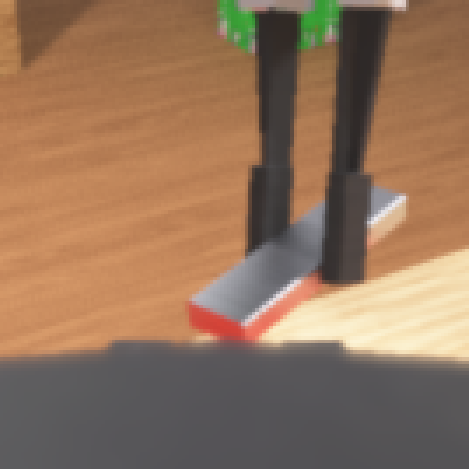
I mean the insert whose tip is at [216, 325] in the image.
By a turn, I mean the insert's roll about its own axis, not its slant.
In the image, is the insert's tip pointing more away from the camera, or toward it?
toward
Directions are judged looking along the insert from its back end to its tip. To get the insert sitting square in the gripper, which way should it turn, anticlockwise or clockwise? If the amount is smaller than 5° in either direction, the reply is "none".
clockwise
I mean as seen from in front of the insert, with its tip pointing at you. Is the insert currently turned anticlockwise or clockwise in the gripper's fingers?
clockwise
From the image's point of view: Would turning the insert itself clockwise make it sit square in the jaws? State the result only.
no
